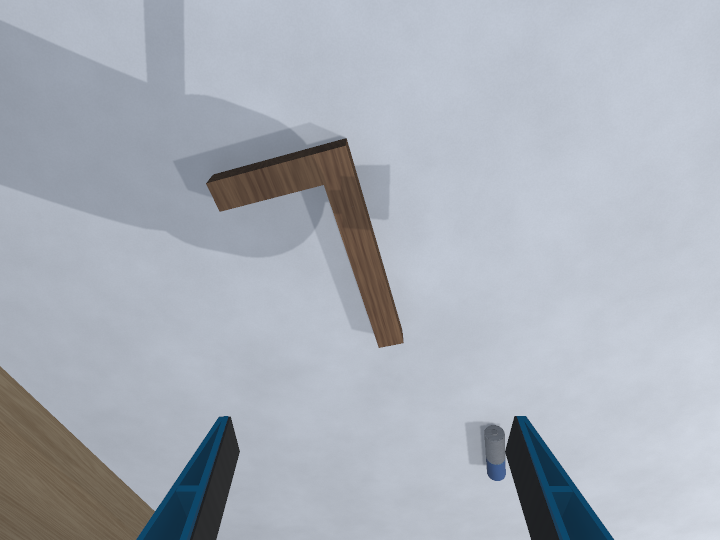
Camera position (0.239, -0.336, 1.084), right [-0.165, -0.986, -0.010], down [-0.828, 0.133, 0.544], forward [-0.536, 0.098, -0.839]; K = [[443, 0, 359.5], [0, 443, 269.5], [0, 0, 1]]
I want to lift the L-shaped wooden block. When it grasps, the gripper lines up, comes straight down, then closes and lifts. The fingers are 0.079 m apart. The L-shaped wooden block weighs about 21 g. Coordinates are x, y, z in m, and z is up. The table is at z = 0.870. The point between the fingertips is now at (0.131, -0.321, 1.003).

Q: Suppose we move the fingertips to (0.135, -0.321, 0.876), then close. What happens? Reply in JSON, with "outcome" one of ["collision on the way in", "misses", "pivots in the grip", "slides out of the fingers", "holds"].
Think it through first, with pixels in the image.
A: Open fingertips: (292, 222) and (442, 221)
Their height above the table: 0.006 m
Way in: clear.
The fingers overlap it by 0.006 m from their tips.
Width at the pads: 0.018 m
Once gripped, the pads press on it head-on.
Weight: about 21 g
Center of mass: (336, 234), 0.011 m horizontally from the middle of where it's gripped
The pads can hold that.
Answer: {"outcome": "holds"}
